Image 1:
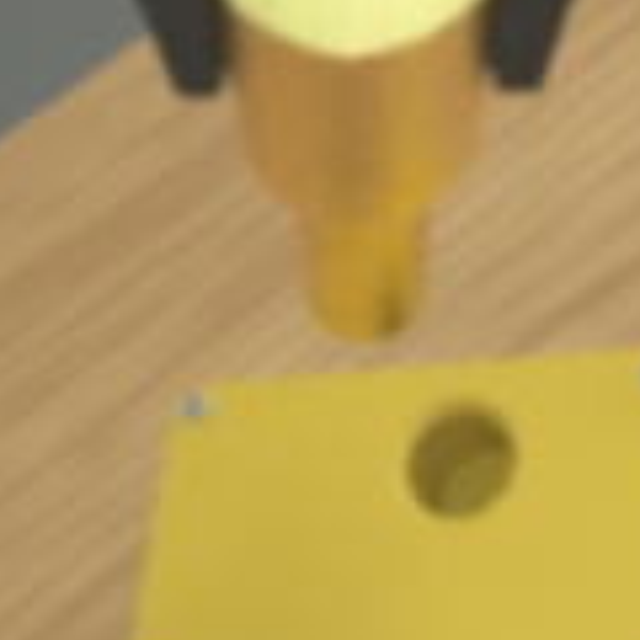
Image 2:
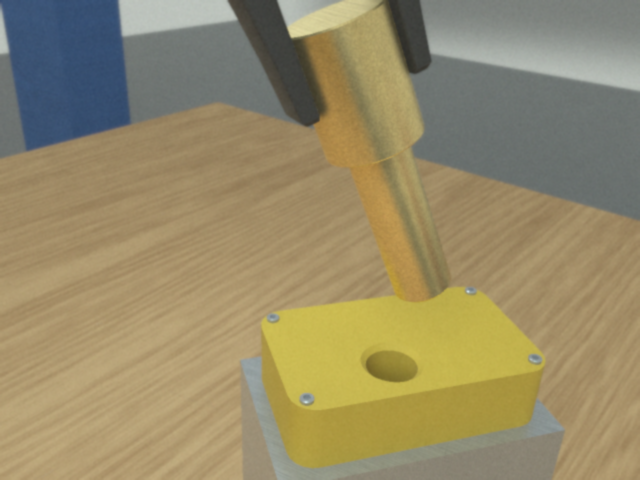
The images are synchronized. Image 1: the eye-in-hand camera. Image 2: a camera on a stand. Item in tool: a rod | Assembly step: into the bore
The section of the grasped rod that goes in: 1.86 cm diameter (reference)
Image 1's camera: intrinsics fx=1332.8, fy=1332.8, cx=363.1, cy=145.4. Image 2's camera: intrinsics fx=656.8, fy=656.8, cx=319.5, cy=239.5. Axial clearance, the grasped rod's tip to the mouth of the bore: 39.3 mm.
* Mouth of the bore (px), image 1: [453, 460]
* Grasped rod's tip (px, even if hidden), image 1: [365, 288]
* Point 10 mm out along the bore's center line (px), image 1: [434, 438]
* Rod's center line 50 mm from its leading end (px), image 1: [360, 125]
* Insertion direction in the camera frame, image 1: [0.37, 0.53, 0.76]
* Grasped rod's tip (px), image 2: [423, 286]
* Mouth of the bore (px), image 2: [392, 361]
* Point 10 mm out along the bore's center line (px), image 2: [394, 339]
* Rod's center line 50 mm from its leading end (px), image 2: [376, 147]
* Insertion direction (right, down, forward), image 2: [-0.04, 0.89, 0.46]
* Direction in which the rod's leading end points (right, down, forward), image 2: [0.34, 0.82, 0.47]
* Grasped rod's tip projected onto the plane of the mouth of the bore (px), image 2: [411, 383]
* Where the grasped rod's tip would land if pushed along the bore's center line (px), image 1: [448, 389]
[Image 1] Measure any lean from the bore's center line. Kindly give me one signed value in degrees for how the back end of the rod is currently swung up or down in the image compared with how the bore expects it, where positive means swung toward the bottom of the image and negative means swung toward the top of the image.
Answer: +6.0°
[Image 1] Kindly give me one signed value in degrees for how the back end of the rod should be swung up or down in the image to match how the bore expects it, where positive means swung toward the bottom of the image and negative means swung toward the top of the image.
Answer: -6.0°
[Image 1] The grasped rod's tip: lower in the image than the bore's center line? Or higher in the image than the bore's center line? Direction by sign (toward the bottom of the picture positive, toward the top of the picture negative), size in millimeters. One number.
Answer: -13
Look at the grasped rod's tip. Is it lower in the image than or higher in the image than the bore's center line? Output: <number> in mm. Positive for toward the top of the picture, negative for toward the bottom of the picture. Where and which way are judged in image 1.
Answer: 13
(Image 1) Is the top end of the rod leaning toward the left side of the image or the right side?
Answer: Right side
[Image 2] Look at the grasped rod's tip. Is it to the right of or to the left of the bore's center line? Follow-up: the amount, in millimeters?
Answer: Right, 7 mm
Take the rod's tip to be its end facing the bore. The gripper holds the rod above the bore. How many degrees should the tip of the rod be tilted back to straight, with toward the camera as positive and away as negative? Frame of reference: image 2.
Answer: +6.6°
